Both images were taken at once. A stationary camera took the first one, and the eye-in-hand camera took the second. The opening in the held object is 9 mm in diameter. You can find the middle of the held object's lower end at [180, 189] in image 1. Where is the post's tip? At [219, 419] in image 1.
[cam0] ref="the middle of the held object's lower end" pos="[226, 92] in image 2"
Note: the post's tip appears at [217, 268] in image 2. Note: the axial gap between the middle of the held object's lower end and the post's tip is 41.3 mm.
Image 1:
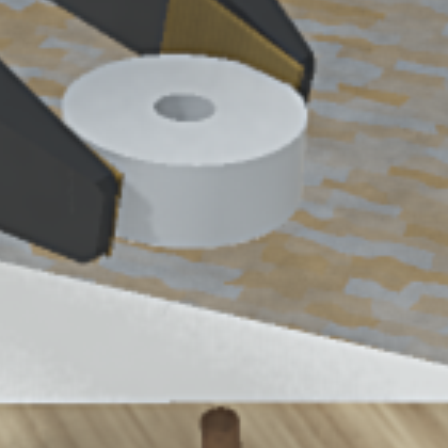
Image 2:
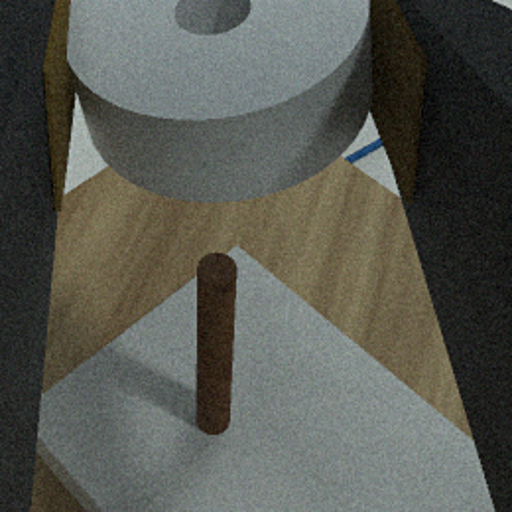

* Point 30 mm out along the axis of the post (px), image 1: [209, 263]
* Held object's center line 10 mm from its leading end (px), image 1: [183, 128]
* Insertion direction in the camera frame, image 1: [0.05, 0.83, 0.56]
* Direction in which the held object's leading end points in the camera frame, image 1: [-0.05, 0.88, 0.47]
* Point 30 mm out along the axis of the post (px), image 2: [220, 129]
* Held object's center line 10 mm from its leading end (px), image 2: [216, 31]
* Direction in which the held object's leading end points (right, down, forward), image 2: [0.18, 0.75, 0.64]
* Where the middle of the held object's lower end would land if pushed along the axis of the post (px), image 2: [220, 295]
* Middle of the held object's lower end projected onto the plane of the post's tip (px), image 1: [196, 407]

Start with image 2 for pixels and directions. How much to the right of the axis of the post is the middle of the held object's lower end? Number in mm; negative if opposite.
1

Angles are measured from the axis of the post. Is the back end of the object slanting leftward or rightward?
It slants leftward.

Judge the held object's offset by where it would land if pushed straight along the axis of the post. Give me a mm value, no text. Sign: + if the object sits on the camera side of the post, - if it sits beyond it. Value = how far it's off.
5

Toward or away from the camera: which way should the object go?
Away from the camera
